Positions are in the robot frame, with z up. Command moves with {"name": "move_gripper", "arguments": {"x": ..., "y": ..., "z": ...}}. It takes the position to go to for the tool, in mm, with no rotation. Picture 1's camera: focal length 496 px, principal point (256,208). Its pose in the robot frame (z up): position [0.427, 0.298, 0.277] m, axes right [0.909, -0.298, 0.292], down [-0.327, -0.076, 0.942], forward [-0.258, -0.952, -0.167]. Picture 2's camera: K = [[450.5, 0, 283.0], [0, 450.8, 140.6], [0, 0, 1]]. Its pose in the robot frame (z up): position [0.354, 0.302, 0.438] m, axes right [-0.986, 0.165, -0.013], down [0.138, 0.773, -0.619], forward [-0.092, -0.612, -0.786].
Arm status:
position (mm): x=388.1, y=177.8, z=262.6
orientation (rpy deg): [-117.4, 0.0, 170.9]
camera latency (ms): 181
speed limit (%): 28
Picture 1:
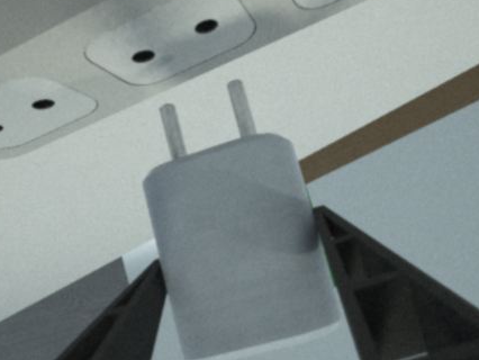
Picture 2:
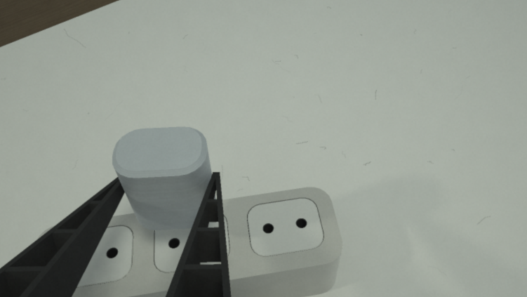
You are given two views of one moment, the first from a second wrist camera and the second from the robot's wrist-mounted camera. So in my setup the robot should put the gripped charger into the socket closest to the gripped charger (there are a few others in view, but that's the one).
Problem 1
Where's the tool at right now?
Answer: x=388.1, y=177.8, z=262.6
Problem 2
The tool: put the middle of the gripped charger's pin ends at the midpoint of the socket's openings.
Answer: {"name": "move_gripper", "arguments": {"x": 386.1, "y": 179.6, "z": 247.1}}
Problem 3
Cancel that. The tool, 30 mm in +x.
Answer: {"name": "move_gripper", "arguments": {"x": 418.1, "y": 177.8, "z": 262.6}}
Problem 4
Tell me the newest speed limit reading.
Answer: 28%
